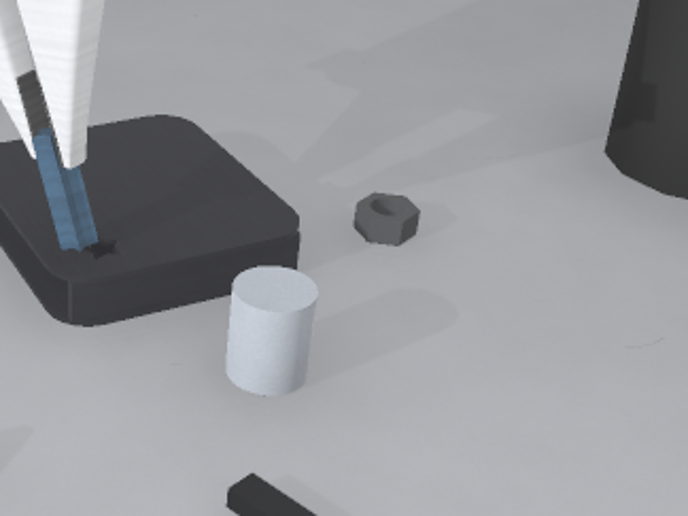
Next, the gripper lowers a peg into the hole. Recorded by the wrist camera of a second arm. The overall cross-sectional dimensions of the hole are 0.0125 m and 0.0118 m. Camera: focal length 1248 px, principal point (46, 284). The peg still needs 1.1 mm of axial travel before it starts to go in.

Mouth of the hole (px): (100, 246)
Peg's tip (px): (80, 244)
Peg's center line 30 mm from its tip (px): (53, 143)
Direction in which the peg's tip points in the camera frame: [0.24, 0.86, 0.45]
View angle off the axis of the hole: 59°
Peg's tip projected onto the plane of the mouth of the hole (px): (80, 247)
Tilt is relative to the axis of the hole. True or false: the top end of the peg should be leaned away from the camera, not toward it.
False
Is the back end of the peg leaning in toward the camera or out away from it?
away
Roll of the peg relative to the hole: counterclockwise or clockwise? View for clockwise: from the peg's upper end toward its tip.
Counterclockwise
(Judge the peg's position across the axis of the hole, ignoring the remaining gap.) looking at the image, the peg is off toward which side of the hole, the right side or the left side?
the left side
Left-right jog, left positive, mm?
-5.7 mm
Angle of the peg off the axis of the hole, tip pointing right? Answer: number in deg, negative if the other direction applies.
14
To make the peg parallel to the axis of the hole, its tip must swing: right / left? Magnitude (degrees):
Left, 14°
